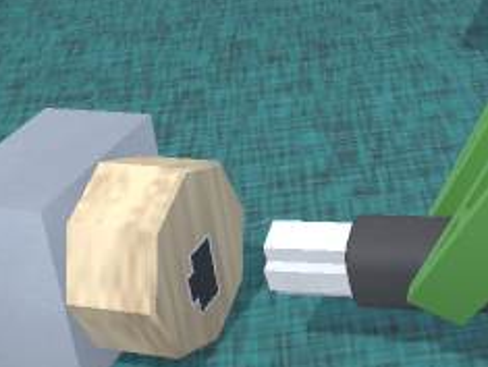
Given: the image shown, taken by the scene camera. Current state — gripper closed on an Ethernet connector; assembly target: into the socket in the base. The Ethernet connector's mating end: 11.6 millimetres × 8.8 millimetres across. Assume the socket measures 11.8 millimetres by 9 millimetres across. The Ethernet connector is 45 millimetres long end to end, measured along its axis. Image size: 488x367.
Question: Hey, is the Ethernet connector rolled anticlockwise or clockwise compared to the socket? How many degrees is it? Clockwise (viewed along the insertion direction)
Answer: 15 degrees anticlockwise
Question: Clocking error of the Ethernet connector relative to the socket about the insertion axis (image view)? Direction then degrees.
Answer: CCW 15 deg
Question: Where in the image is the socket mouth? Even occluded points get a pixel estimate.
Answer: (204, 274)
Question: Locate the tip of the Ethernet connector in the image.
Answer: (274, 257)
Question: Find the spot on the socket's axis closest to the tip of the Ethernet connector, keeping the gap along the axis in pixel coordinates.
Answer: (273, 282)
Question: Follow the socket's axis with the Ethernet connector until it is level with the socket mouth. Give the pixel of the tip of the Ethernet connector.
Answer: (205, 250)
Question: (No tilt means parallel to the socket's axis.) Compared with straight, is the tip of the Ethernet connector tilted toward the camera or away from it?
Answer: The tip is tilted 5° toward the camera.
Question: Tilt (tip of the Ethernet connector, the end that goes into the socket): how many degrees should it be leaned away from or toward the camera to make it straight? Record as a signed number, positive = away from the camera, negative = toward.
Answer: 5°
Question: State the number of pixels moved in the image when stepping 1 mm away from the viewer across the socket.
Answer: 2.6
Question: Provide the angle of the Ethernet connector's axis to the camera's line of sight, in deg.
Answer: 71
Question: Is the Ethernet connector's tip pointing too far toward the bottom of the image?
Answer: Yes
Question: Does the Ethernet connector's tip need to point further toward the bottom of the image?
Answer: No
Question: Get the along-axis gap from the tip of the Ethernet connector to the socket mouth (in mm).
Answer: 14
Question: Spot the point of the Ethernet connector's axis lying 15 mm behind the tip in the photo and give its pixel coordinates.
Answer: (356, 260)
